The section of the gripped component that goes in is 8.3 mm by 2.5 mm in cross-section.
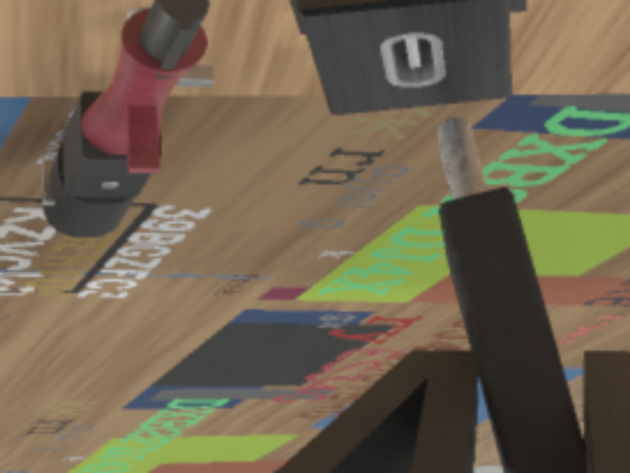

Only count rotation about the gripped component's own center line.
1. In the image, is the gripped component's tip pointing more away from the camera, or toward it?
Away
